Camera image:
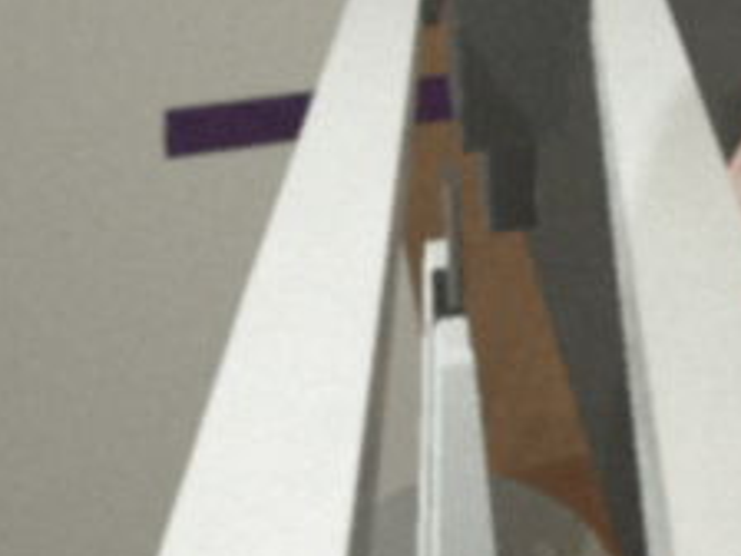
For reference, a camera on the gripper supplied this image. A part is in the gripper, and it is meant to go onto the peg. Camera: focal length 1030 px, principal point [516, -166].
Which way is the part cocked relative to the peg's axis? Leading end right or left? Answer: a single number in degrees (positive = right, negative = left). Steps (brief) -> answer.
Leading end at [506, 205]
30 mm back along its center line: [505, 55]
If it were straight, that would be at [504, 50]
The difference has a component of 1.0 px right
At about 6.94 px/mm, that's 1.0 / 6.94 = 0.1 mm
Its back end leans asin(0.1 / 30) = 0° that way
=> 0
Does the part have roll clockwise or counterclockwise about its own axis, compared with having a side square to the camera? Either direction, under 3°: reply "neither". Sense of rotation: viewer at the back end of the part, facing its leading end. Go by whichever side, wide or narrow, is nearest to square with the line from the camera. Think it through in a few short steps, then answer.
Across its leading end, its midline runs from [482, 208] to [530, 201]
Square to the camera, that would run from [482, 205] to [530, 204]
So it's rolled about 9° counterclockwise
=> counterclockwise
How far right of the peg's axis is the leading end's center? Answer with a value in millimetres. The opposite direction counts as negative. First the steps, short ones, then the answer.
Leading end at [506, 205], peg at [450, 175]
Gap along the axis ≈ 2.5 mm
Pushed straight on, it lands at [506, 216]
Its miss has a component of 55.1 px right
Scale that way ≈ 6.17 px/mm
Offset = 55.1 / 6.17 = 8.9 mm
=> +8.9
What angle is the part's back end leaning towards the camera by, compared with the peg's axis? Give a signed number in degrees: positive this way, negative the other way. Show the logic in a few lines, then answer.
Leading end at [506, 205]
30 mm back along its center line: [505, 55]
If it were straight, that would be at [504, 50]
The difference has a component of 4.9 px towards the camera
At about 4.36 px/mm, that's 4.9 / 4.36 = 1.1 mm
Its back end leans asin(1.1 / 30) = 2° that way, so its leading end points away from the camera
=> +2
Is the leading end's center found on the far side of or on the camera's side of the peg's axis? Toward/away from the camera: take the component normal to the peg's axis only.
camera's side
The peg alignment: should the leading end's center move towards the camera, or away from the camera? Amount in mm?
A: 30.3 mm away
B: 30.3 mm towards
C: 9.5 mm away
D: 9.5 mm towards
C
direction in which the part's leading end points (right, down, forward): [0.00, 0.88, 0.47]
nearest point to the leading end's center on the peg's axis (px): [449, 163]
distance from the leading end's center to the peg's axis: 13.1 mm
